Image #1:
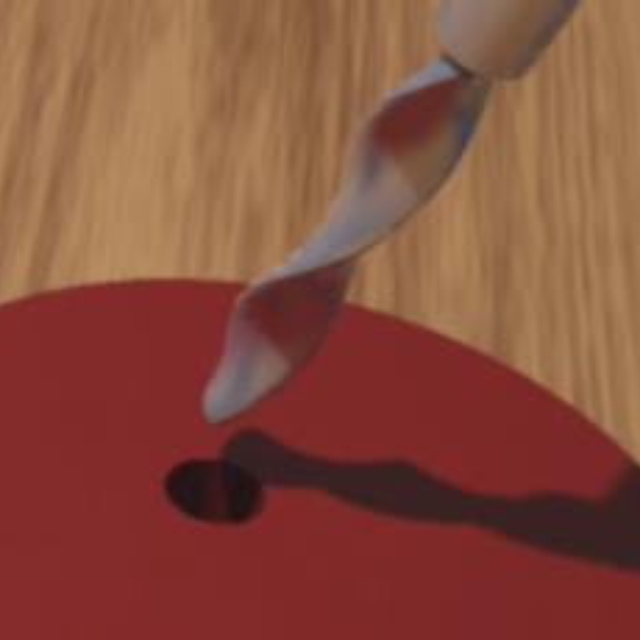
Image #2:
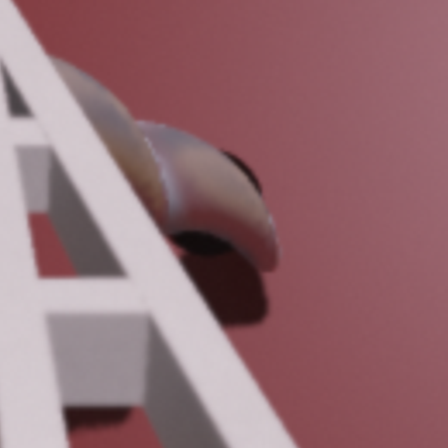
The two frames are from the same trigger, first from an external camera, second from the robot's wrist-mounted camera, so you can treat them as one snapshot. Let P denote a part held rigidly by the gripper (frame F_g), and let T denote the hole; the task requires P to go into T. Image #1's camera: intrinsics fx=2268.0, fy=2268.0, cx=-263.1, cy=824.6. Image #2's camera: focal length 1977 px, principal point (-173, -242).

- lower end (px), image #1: (226, 394)
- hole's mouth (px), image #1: (215, 491)
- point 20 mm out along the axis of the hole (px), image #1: (251, 363)
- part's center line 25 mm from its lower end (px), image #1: (322, 261)
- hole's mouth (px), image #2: (207, 201)
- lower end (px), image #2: (249, 226)
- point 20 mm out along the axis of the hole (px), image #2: (186, 155)
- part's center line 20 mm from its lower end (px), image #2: (176, 188)
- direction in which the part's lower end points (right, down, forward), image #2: [0.55, 0.38, 0.74]
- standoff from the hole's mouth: 9.4 mm
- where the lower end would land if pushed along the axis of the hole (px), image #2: (257, 245)
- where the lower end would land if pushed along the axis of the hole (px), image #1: (210, 452)

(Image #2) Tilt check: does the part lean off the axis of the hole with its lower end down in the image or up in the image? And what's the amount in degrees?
1 degree up

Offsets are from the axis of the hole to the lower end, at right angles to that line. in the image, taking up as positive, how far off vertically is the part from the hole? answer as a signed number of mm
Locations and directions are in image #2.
-5.7 mm

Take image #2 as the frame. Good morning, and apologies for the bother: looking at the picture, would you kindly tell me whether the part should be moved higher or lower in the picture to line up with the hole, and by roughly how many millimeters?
Higher, by 5.7 mm

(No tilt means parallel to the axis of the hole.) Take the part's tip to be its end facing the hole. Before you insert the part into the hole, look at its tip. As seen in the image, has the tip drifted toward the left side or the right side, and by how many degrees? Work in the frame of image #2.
The right side, 17 degrees

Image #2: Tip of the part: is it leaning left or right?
Right.

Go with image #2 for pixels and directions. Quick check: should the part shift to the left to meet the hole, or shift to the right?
It should shift to the left.

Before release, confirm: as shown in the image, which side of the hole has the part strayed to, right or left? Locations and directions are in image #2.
Right

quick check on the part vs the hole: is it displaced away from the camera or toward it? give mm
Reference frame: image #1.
away from the camera, 7.6 mm

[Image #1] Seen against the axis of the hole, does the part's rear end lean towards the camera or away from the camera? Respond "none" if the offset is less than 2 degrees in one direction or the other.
towards
